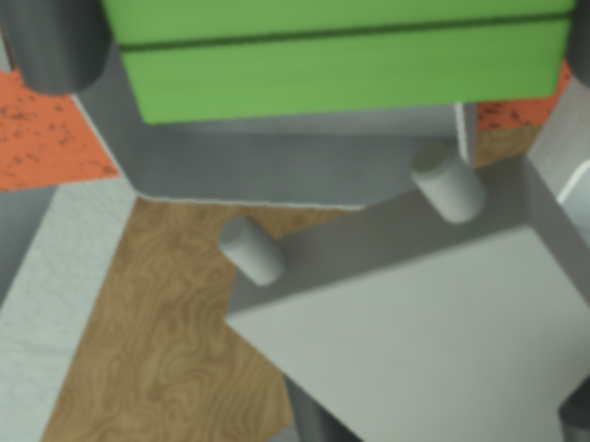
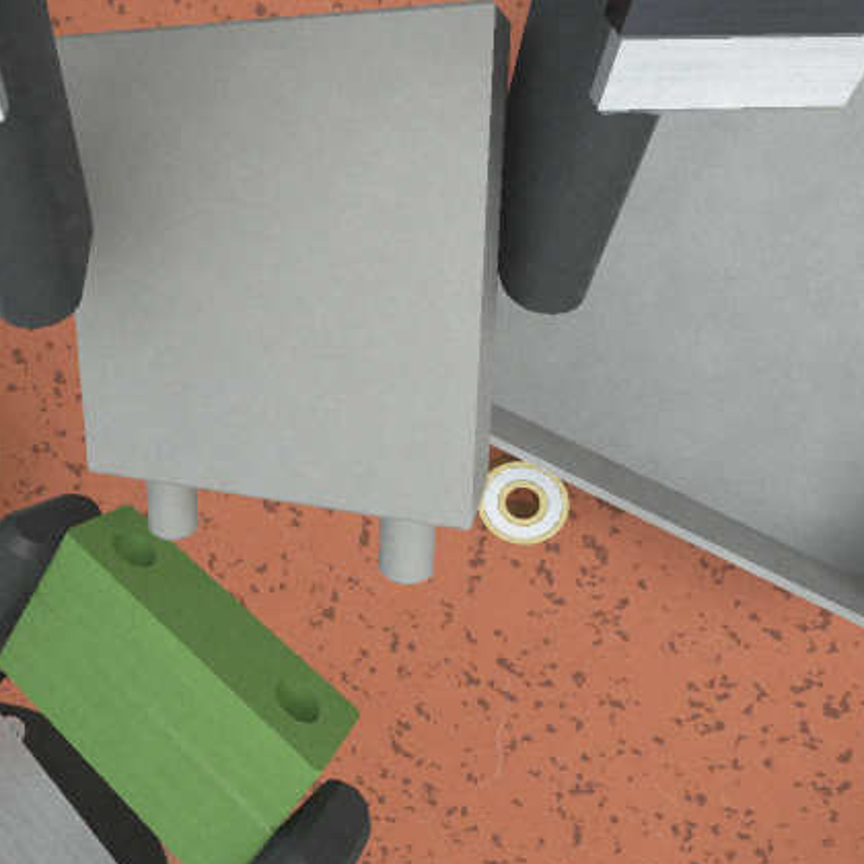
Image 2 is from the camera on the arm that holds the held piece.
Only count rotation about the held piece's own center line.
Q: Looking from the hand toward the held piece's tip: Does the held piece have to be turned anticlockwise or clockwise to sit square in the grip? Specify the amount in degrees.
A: Anticlockwise, 24 degrees
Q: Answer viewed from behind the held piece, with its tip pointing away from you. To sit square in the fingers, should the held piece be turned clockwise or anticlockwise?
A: Anticlockwise
